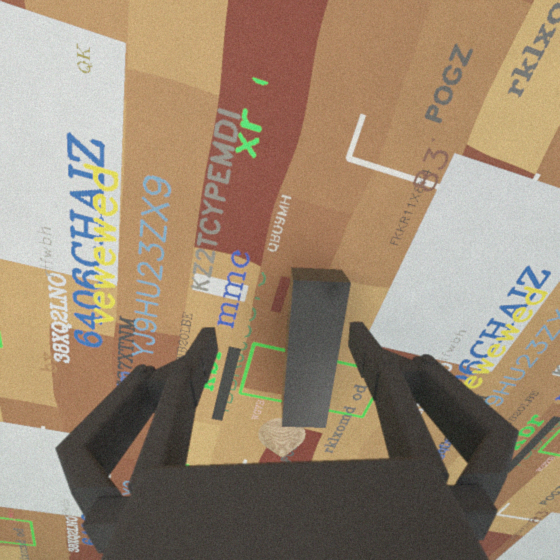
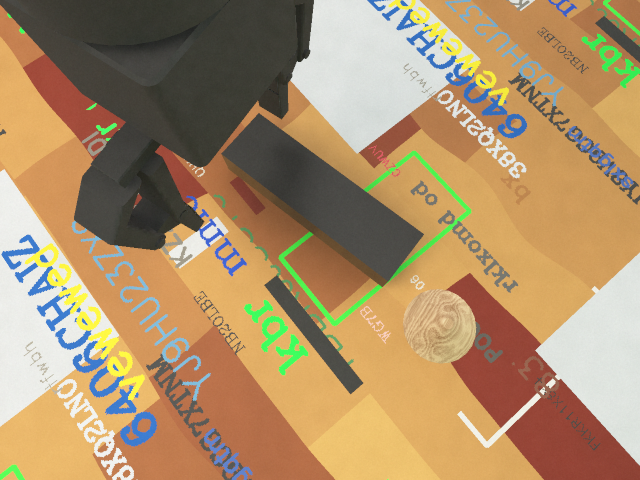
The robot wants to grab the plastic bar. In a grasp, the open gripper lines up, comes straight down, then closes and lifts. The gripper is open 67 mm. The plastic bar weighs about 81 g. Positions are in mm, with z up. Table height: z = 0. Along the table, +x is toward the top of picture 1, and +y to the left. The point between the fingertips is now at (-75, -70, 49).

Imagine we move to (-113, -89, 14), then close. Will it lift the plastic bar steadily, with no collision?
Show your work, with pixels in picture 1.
Open fingertips: (259, 354) and (356, 351)
Their height above the table: 14 mm
Way in: clear.
The fingers overlap it by 8 mm from their tips.
Width at the pads: 34 mm
Once gripped, the pads press on it head-on.
Weight: about 81 g
Center of mass: (309, 353), 3 mm horizontally from the middle of where it's gripped
The pads can hold that.
Answer: Yes.

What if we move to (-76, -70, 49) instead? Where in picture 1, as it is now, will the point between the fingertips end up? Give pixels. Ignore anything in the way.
(282, 338)

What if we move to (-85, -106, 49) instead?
(350, 352)

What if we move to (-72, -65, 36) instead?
(271, 319)

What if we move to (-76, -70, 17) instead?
(281, 309)

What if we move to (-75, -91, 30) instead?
(317, 316)

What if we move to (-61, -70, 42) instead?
(282, 307)

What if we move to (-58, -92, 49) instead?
(327, 306)

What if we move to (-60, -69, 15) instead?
(279, 283)
